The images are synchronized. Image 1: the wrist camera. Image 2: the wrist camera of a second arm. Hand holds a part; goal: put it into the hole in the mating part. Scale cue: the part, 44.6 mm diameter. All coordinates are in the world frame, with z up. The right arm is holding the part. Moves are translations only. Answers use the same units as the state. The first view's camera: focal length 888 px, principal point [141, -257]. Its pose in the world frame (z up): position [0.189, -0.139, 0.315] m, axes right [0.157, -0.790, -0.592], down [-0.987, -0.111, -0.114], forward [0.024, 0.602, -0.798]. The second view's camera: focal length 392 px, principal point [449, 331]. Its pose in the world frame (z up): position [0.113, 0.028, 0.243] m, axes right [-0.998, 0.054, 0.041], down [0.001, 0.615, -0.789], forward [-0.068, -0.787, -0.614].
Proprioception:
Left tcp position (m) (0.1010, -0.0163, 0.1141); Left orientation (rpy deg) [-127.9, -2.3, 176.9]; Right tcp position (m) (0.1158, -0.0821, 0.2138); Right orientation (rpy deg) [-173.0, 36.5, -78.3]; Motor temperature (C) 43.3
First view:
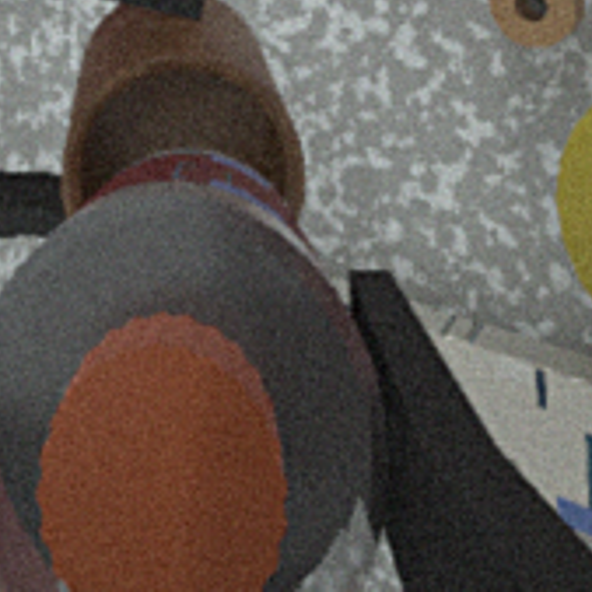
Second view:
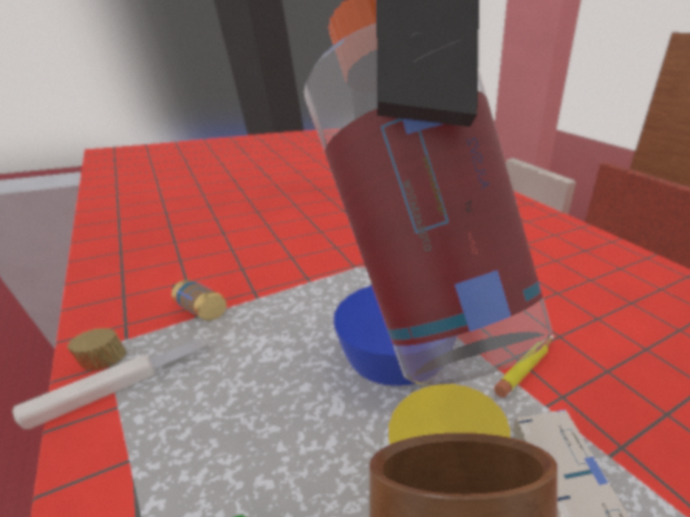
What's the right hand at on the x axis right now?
0.1158
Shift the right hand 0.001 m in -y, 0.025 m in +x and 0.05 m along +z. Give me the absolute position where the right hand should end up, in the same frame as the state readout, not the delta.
(0.1408, -0.0831, 0.2638)
